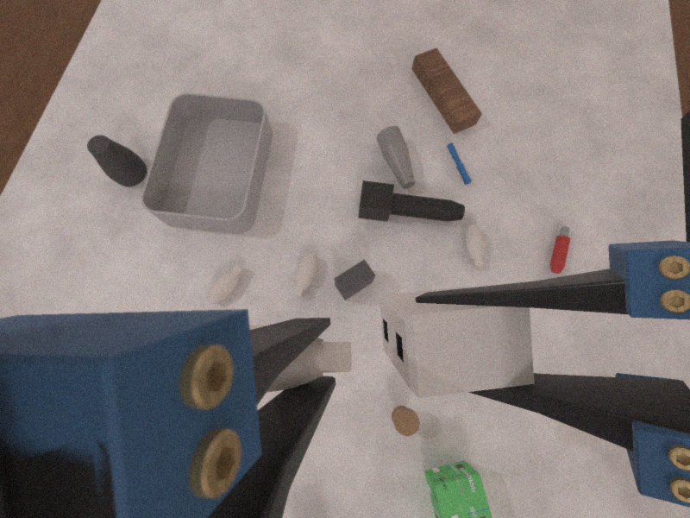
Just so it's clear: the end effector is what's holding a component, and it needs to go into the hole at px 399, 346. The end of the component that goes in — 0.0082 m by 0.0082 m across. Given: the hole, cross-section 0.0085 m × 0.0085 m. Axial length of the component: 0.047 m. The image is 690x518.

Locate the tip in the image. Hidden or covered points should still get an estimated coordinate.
x=350, y=357

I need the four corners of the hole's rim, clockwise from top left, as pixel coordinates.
x=395, y=332, x=401, y=338, x=403, y=361, x=397, y=354

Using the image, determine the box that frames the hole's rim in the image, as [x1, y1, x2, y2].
[395, 332, 403, 361]

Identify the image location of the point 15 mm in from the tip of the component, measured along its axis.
x=300, y=357

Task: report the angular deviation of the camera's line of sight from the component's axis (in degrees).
84 degrees

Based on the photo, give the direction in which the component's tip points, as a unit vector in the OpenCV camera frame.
[1.00, 0.02, 0.08]

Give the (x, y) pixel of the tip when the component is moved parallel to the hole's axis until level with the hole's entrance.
x=413, y=350

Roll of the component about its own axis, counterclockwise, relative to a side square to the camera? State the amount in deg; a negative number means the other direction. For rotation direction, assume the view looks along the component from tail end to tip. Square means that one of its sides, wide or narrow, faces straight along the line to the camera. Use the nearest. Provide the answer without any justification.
5

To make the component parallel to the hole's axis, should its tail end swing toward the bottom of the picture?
yes

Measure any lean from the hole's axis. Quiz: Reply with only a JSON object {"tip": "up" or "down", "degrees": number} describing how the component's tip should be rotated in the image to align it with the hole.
{"tip": "up", "degrees": 6}

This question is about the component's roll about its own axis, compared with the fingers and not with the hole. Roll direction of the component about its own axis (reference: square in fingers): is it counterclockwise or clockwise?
counterclockwise

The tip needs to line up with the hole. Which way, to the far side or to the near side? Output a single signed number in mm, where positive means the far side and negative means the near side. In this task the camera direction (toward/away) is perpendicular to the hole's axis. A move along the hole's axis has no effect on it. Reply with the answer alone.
19.8

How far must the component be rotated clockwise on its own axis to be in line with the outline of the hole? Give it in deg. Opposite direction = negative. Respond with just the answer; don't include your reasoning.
23

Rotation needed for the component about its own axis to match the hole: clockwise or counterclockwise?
clockwise
